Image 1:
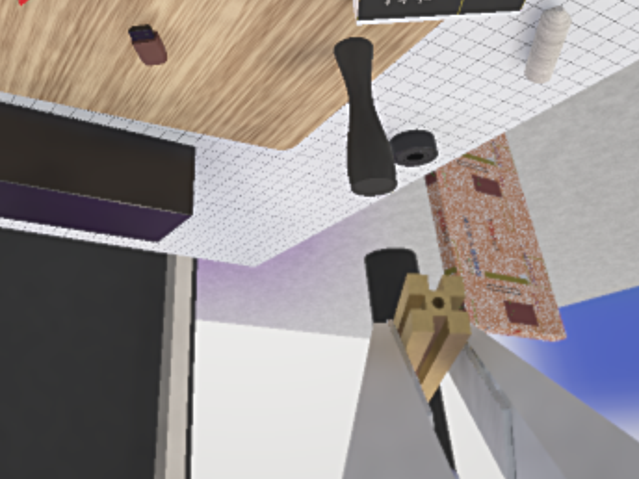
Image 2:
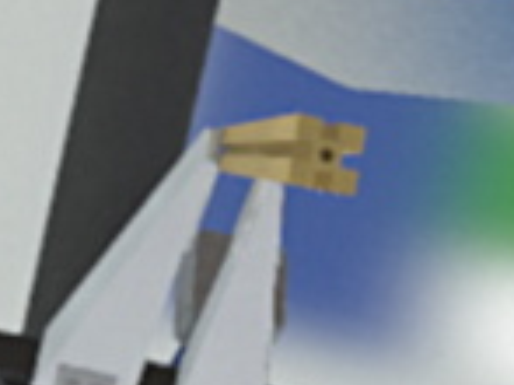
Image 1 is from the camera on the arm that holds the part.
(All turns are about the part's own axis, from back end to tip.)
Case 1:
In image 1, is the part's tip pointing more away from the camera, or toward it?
Away
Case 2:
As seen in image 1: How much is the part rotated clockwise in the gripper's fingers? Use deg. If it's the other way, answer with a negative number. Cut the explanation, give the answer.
+5
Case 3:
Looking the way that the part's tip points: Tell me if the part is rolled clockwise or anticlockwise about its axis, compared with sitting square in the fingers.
Clockwise
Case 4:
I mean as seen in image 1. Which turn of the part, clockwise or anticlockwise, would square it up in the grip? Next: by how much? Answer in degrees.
5° anticlockwise
